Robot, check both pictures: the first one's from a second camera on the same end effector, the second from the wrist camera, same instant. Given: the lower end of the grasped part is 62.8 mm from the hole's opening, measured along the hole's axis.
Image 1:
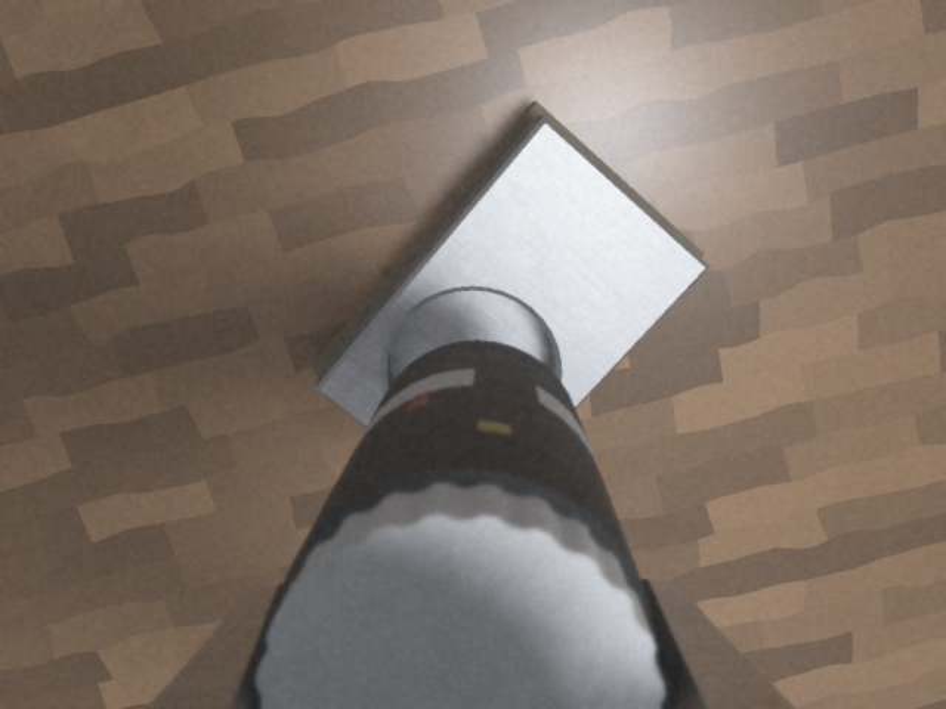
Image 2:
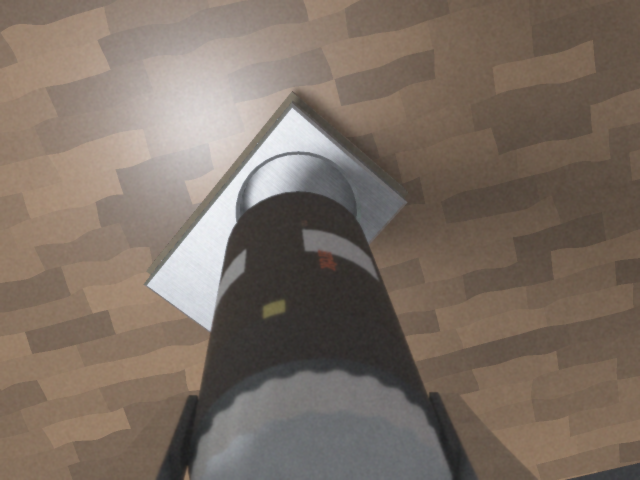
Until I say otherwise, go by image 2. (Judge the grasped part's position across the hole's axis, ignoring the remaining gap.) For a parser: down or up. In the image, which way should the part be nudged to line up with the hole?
up

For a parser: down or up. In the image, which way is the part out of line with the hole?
down

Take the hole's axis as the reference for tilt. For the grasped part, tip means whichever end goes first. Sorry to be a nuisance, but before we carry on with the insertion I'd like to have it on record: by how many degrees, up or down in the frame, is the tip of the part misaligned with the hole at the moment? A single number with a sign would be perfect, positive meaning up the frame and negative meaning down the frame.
+6°

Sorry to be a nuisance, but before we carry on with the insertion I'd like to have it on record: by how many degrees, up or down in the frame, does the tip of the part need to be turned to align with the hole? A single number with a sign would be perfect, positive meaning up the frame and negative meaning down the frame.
-6°

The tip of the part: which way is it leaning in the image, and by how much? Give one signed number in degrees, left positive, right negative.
3°

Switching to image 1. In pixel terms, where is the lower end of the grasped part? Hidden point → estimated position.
(477, 439)

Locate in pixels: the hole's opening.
(471, 375)

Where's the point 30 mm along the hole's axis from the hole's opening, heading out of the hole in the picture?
(474, 405)

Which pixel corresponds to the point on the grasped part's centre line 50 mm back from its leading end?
(472, 504)

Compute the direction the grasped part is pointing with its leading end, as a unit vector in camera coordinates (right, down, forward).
[0.02, -0.18, 0.98]

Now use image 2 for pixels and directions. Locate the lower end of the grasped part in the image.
(297, 257)

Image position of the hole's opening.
(298, 214)

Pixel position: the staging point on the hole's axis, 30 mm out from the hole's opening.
(297, 230)

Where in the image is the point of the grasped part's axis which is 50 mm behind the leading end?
(303, 322)

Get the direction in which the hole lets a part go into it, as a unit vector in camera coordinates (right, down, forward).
[-0.03, -0.29, 0.96]

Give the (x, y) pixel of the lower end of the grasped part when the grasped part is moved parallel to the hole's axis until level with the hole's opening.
(298, 218)

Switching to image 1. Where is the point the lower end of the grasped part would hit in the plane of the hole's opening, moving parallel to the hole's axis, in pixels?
(471, 369)
